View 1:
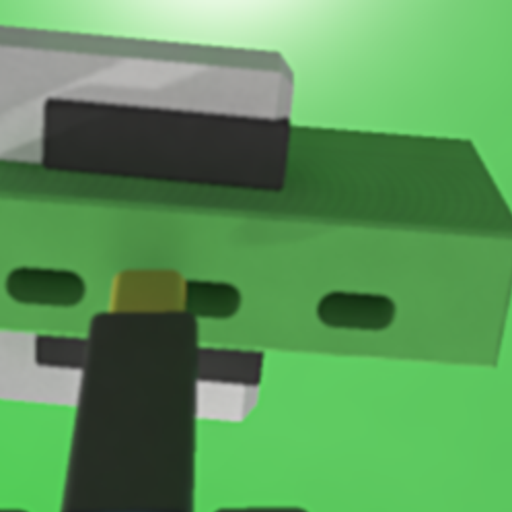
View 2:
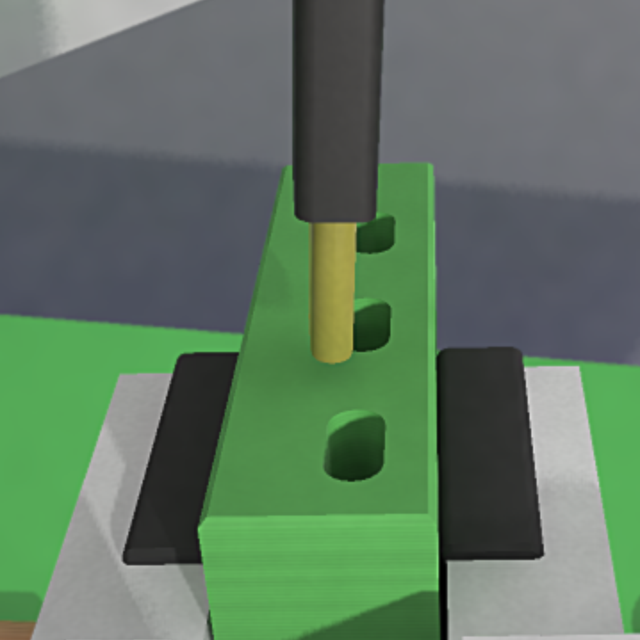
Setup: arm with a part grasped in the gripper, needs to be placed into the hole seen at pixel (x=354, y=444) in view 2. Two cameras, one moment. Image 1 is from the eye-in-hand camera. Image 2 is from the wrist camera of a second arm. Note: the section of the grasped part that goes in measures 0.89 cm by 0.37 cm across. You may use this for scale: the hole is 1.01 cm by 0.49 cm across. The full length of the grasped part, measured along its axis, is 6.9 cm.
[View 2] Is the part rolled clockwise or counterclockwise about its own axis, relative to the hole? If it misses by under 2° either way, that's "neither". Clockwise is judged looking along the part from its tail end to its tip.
counterclockwise
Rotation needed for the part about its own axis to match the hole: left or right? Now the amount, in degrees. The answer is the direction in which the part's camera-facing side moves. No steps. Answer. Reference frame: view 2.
6° left
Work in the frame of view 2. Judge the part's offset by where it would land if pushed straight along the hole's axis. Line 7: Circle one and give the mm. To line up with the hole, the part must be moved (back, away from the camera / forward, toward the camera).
Forward, toward the camera, 13.0 mm
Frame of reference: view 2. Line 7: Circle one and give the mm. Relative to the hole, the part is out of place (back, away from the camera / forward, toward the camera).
Back, away from the camera, 13.0 mm
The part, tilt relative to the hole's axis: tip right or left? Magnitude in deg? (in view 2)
4° left
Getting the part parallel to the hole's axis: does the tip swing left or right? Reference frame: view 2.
right
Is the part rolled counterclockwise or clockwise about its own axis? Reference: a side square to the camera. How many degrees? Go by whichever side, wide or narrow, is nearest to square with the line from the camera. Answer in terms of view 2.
3° counterclockwise
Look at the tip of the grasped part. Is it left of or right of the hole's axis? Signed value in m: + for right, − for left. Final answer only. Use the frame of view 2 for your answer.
-0.0015
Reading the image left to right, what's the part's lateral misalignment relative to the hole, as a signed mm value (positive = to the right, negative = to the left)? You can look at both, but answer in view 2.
-1.5 mm
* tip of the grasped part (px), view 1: (149, 282)
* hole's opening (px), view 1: (45, 287)
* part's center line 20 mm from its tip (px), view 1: (142, 360)
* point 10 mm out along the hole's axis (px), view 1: (38, 318)
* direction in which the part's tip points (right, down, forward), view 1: [0.03, -0.58, 0.82]
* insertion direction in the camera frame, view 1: [0.01, -0.52, 0.86]
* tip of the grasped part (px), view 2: (330, 337)
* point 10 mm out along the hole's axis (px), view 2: (348, 339)
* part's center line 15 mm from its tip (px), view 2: (333, 183)
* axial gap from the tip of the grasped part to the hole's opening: 0.0026 m
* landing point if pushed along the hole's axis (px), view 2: (332, 362)
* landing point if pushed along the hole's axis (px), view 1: (149, 274)
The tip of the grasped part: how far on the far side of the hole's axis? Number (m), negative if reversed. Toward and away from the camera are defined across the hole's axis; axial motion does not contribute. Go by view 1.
-0.0036
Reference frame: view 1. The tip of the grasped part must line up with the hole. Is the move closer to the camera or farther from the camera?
farther
